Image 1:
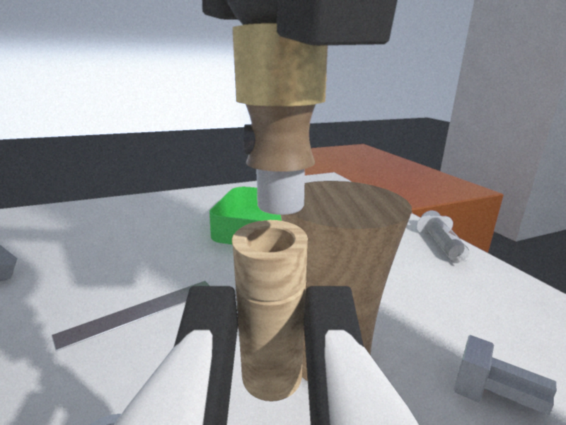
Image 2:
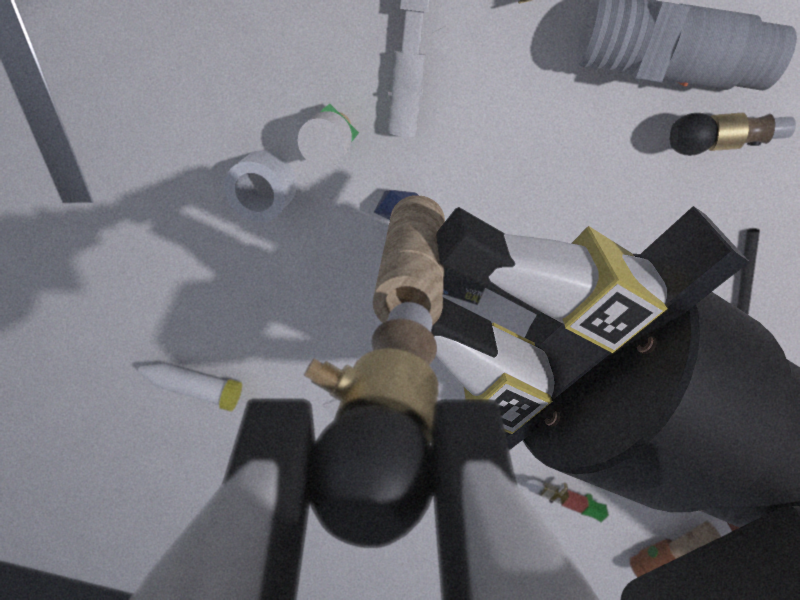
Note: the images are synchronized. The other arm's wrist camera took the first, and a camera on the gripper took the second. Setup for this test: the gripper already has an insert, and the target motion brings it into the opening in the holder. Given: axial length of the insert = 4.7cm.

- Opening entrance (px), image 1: (270, 238)
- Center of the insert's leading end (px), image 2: (410, 319)
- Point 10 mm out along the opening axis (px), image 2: (403, 334)
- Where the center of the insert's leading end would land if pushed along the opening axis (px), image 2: (412, 299)
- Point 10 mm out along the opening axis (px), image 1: (269, 193)
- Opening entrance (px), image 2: (407, 305)
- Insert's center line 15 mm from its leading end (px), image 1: (280, 128)
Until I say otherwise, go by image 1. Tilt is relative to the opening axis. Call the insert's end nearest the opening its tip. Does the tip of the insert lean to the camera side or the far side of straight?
It leans to the camera side, by 5.3°.
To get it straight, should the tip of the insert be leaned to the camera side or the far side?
Lean it 5.3° to the far side.
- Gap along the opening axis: 7 mm
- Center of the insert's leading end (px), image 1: (280, 206)
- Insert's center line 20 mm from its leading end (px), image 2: (394, 384)
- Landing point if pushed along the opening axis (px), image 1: (280, 238)
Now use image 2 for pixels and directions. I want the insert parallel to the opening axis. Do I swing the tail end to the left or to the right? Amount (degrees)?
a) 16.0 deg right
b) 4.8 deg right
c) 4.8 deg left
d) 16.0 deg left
b
